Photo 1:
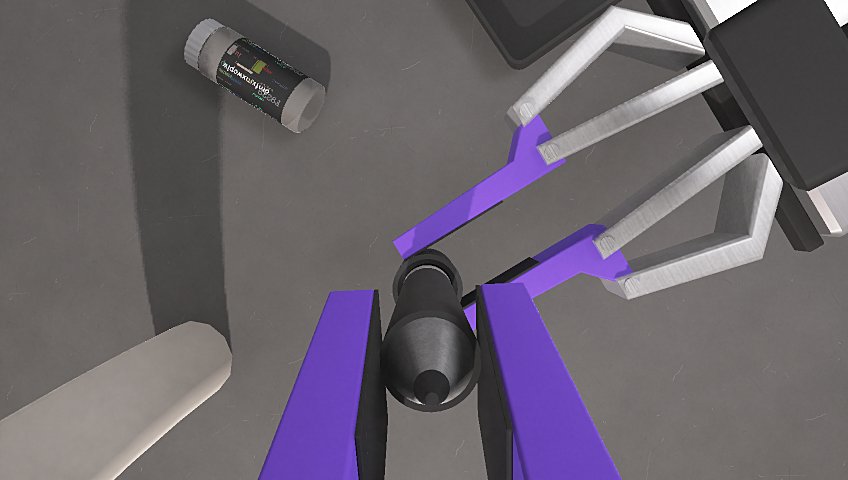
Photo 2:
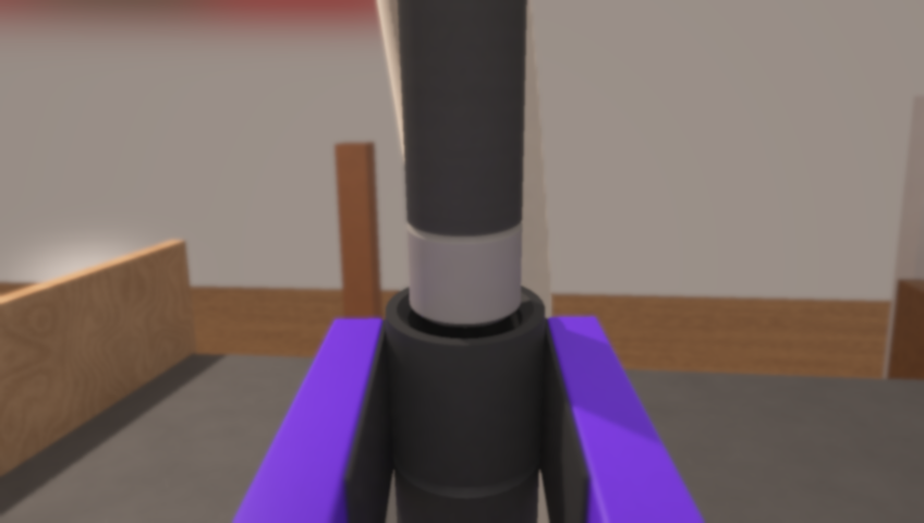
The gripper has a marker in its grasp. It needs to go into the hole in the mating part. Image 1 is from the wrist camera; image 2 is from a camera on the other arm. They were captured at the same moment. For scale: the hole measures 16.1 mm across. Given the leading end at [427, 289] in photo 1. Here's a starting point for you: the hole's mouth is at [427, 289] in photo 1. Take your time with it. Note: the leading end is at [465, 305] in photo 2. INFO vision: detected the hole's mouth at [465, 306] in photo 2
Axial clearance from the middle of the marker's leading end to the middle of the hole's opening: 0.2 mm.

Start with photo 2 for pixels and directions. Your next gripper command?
It's lined up and straight, so push it straight in.
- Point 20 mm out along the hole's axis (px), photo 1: [428, 296]
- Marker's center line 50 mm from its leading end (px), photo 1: [427, 310]
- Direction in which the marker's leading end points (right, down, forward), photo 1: [0.00, -0.02, 1.00]
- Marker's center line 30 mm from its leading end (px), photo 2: [463, 85]
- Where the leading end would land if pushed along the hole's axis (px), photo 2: [465, 306]
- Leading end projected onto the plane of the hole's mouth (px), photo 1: [427, 289]
